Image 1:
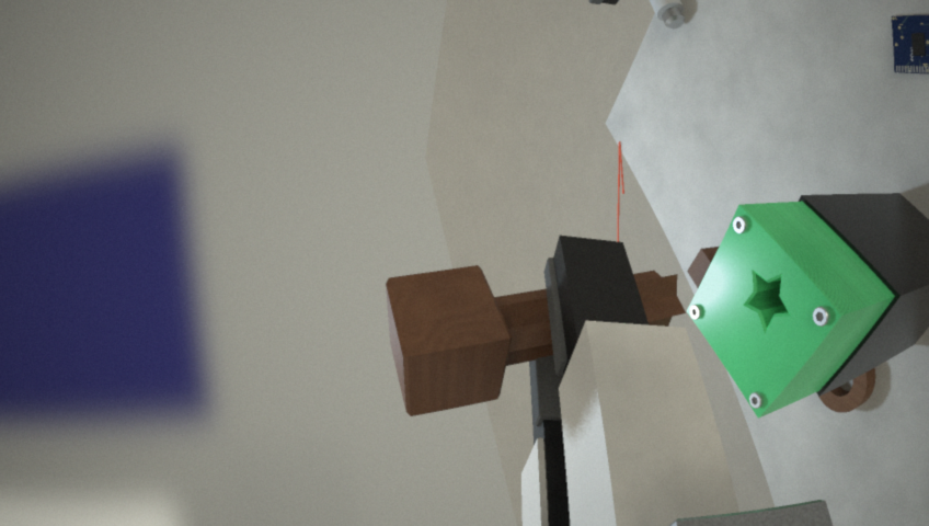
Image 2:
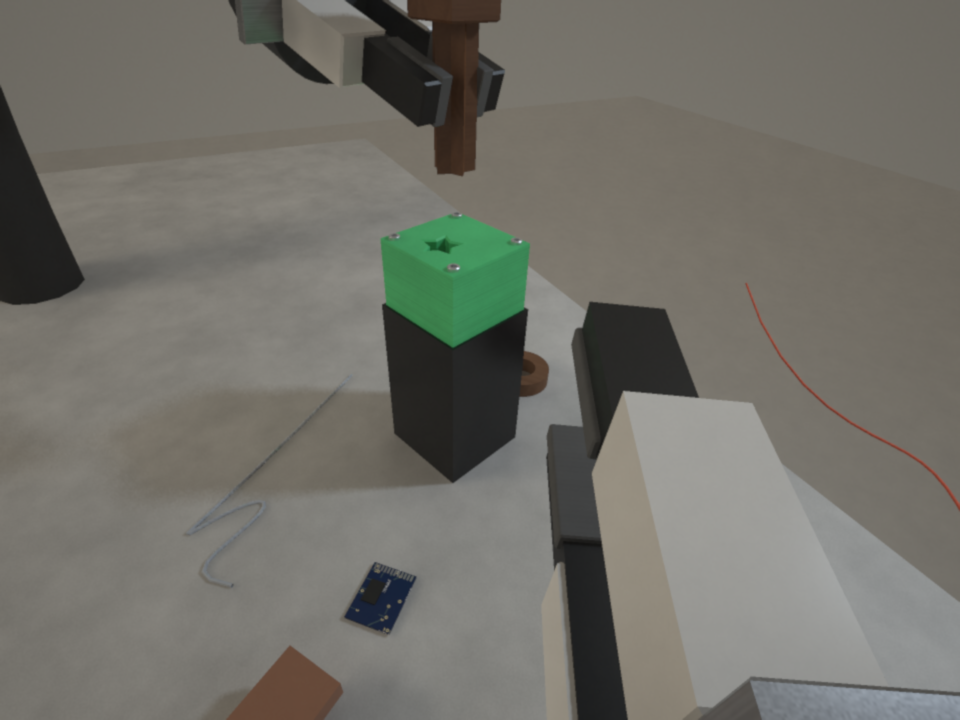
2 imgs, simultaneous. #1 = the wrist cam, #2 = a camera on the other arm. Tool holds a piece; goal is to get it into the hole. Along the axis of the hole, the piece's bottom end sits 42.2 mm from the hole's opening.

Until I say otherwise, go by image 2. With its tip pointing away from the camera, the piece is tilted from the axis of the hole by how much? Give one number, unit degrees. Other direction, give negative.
-2
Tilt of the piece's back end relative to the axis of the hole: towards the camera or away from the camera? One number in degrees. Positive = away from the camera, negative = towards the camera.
2
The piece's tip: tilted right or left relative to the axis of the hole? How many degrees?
0°
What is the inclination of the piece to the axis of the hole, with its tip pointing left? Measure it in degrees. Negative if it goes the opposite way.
0
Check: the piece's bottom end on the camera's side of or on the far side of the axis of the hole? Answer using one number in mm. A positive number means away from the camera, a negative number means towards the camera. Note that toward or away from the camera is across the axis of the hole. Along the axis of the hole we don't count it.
-7
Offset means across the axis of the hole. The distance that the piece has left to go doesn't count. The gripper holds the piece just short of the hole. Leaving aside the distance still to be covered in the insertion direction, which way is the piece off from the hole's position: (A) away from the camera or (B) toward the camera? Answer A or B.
B
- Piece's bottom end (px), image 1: [666, 298]
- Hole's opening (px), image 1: [766, 299]
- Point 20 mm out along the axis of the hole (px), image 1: [729, 308]
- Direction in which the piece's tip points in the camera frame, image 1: [0.96, -0.14, 0.24]
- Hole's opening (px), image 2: [440, 244]
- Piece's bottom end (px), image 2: [453, 170]
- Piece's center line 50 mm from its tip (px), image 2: [453, 51]
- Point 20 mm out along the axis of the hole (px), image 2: [440, 208]
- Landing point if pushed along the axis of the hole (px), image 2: [453, 250]
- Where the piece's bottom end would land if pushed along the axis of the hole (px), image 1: [750, 282]
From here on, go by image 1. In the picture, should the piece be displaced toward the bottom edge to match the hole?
Yes
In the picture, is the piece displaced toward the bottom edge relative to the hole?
No
